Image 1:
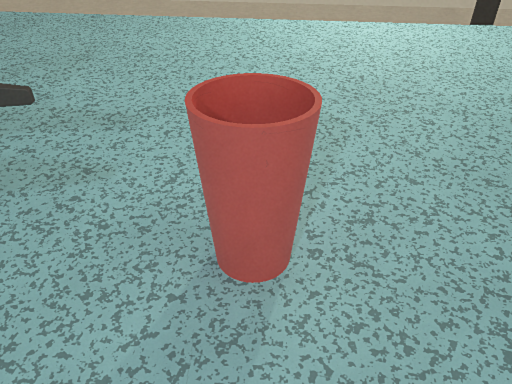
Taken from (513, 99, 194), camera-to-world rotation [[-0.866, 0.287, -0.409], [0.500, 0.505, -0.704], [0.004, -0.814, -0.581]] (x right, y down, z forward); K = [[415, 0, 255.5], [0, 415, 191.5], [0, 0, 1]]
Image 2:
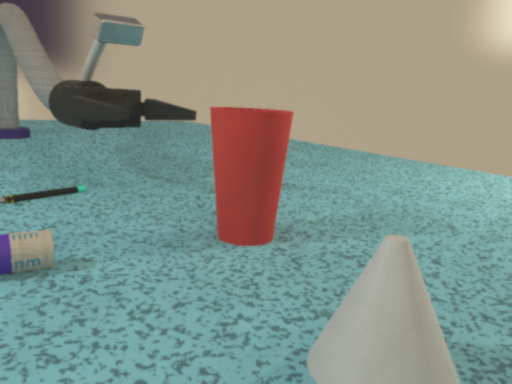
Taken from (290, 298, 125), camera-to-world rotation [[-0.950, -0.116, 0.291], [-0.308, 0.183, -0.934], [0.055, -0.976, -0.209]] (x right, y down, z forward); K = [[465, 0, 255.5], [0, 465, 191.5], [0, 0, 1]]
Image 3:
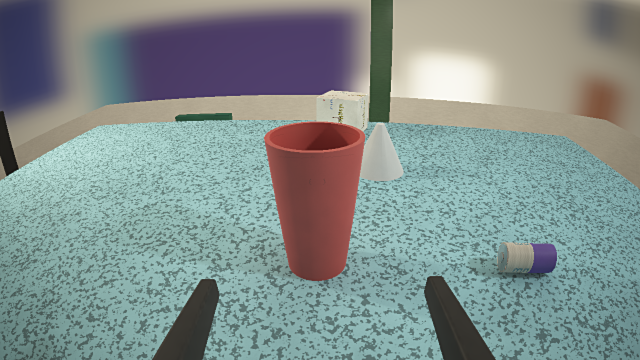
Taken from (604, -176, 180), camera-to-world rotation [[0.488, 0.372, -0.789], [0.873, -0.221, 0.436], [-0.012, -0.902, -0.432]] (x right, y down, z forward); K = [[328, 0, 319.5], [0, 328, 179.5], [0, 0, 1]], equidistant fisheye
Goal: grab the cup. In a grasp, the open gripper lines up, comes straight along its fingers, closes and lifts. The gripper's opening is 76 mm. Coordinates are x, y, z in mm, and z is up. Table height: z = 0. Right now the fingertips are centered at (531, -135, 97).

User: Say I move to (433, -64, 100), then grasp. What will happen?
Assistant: A finger hits the cup on the way in.
